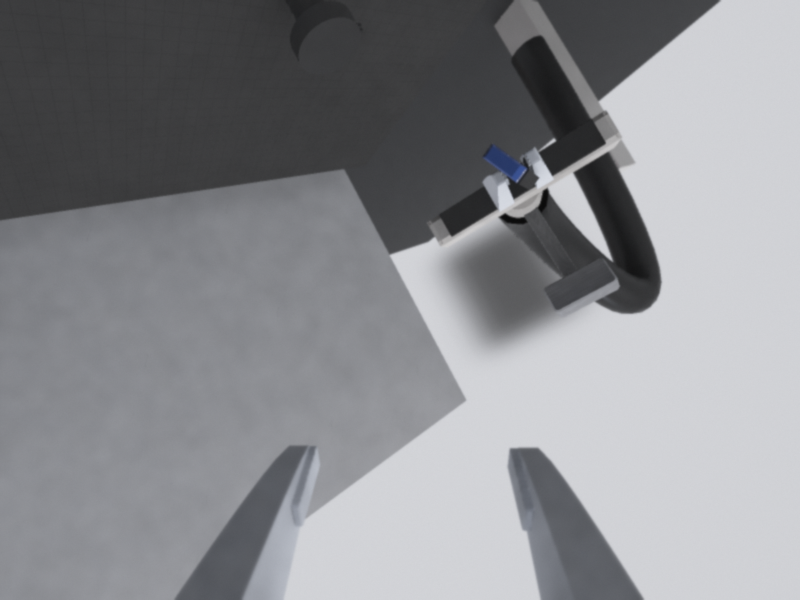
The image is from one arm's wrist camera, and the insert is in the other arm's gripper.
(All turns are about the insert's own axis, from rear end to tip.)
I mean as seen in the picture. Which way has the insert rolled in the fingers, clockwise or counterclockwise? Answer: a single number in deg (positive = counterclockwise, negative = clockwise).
21.6
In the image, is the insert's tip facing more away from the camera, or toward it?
toward
